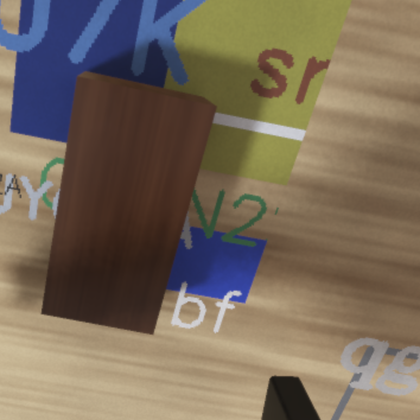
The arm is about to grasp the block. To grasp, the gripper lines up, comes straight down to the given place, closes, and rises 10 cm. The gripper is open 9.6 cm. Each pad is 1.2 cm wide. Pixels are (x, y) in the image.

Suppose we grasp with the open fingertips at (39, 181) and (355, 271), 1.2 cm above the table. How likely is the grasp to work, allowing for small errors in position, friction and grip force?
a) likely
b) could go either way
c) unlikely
a
